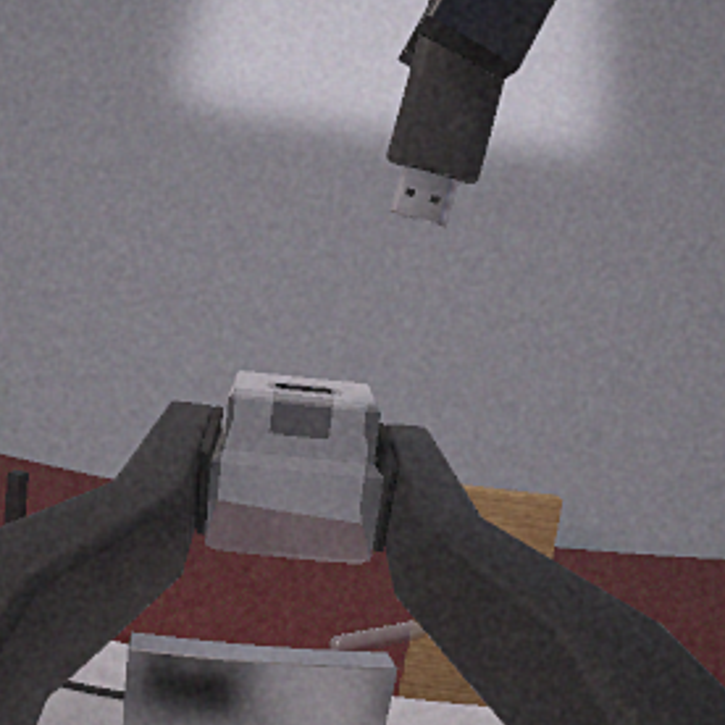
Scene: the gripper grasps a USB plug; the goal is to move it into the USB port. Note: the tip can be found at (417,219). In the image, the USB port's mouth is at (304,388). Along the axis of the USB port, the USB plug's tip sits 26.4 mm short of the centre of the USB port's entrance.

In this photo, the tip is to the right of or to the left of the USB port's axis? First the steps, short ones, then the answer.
Tip at (417,219), USB port at (304,388)
Gap along the axis ≈ 26.4 mm
Pushed straight in, it lands at (393,403)
Its miss has a component of 89.8 px right
Scale that way ≈ 6.86 px/mm
Offset = 89.8 / 6.86 = 13.1 mm
Answer: right

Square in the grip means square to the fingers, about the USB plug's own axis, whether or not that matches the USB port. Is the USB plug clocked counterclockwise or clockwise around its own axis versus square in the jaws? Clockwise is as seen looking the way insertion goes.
clockwise

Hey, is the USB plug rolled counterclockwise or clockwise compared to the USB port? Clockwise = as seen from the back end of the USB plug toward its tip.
clockwise

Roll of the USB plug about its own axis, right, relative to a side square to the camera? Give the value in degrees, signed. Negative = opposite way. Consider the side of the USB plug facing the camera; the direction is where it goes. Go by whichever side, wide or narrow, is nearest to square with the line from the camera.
-11

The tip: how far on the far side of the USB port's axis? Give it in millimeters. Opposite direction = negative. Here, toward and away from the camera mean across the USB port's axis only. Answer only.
-1.9

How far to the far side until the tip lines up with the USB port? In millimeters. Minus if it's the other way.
1.9
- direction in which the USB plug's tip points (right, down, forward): [-0.27, 0.95, 0.16]
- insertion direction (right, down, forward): [-0.11, 0.98, 0.17]
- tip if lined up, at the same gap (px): (325,208)
